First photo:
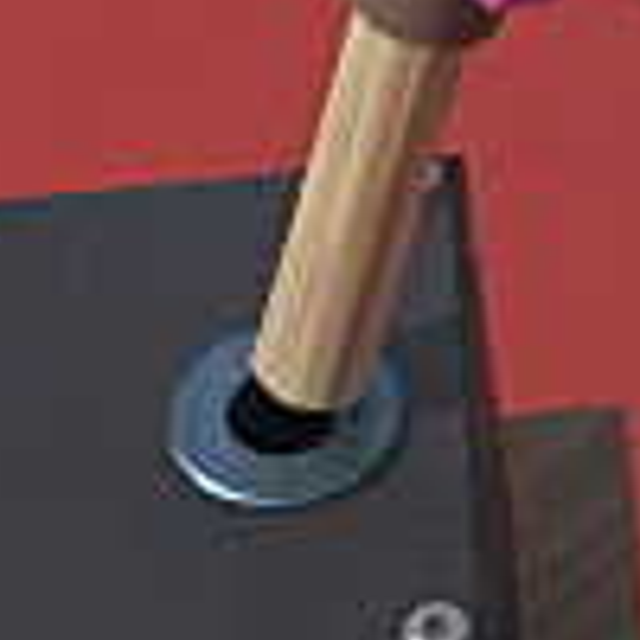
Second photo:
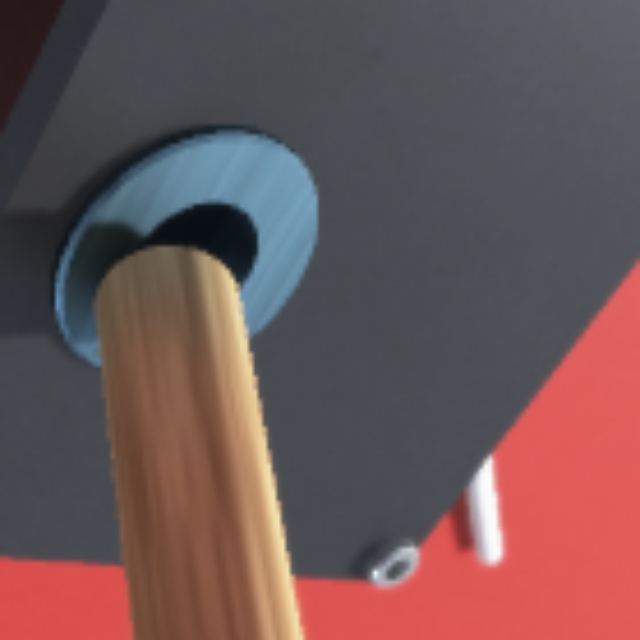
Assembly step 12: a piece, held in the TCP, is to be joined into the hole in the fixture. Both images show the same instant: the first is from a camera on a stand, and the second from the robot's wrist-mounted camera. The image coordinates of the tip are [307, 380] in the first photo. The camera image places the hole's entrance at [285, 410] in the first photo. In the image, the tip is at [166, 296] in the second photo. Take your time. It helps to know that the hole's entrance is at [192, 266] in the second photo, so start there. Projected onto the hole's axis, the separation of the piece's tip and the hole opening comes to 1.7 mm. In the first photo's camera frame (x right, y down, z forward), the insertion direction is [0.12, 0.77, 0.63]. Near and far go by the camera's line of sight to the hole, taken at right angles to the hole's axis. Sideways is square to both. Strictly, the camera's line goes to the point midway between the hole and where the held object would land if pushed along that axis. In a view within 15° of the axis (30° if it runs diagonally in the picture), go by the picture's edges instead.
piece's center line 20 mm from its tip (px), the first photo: [354, 222]
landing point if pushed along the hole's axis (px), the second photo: [156, 282]
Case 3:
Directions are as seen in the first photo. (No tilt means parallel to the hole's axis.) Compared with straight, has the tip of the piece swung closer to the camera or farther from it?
closer
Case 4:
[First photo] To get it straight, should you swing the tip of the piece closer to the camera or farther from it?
farther
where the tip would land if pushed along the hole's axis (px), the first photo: [309, 391]
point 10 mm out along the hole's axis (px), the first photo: [273, 340]
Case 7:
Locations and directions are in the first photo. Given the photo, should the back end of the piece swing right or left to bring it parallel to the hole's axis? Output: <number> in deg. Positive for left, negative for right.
20
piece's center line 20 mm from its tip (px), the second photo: [193, 478]
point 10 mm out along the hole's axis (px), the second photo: [250, 350]
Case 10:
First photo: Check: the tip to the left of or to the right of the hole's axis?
right
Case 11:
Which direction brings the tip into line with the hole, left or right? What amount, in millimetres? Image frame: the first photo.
2.6 mm left
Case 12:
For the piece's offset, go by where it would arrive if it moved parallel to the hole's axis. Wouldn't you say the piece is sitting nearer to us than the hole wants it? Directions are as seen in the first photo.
No
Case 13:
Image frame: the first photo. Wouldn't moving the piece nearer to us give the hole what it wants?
Yes
